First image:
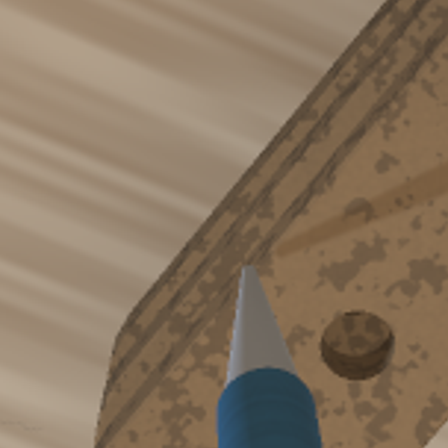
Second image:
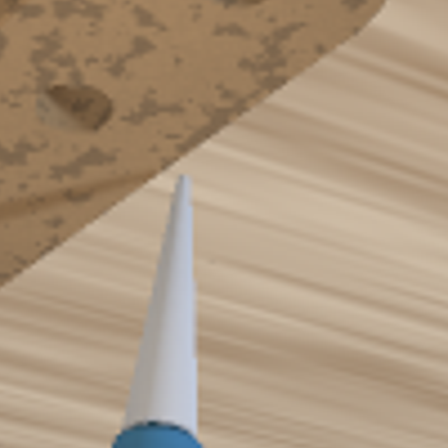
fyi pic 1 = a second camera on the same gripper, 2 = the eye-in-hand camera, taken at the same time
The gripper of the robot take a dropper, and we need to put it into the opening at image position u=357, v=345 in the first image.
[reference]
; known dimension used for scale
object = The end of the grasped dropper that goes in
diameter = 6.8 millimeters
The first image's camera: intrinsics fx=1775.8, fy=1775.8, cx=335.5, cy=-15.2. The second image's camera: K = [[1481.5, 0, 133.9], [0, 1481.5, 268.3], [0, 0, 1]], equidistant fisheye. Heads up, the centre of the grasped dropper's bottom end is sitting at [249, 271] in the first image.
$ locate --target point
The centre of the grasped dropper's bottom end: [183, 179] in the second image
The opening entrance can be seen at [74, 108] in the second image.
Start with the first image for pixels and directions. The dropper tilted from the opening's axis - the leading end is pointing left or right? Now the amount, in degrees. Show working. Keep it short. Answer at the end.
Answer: Leading end at [249, 271]
30 mm back along its center line: [266, 418]
If it were straight, that would be at [242, 419]
The difference has a component of 24.3 px right
At about 12.65 px/mm, that's 24.3 / 12.65 = 1.9 mm
Its rear end leans asin(1.9 / 30) = 4° that way, so its leading end points left
=> Left, 4°

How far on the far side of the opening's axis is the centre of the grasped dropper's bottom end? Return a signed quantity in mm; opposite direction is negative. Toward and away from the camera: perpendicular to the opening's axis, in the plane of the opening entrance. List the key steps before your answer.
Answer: The first image: leading end at [249, 271], opening at [357, 345]
The second image: leading end at [183, 179], opening at [74, 108]
Let g be the gap along the axis, d the offset away from the first image's camera, and s the offset to the right in the first image
s ≈ -10.3 mm
In the first image it looks -7.9 mm out along the axis: 0.42 g + 0.9 d + 0.06 s = -7.9
In the second image it looks 6.2 mm out along the axis: 0.78 g - 0.63 d + 0.06 s = 6.2
Solving: g = 1.6 mm, d = -8.8 mm
=> -8.8

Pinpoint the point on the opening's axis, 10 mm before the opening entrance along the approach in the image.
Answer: [362, 392]

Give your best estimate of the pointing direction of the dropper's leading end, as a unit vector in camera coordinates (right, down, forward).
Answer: [-0.09, -0.23, 0.97]

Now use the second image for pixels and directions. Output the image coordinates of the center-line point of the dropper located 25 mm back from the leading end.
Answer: [162, 406]

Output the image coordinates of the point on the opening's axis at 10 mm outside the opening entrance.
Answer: [68, 194]

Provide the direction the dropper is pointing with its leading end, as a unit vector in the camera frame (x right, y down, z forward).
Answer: [0.09, -0.83, 0.54]

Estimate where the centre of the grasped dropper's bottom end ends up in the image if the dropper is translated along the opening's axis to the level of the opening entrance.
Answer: [183, 166]

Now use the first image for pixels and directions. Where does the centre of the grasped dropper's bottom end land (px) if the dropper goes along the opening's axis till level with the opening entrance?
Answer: [249, 265]
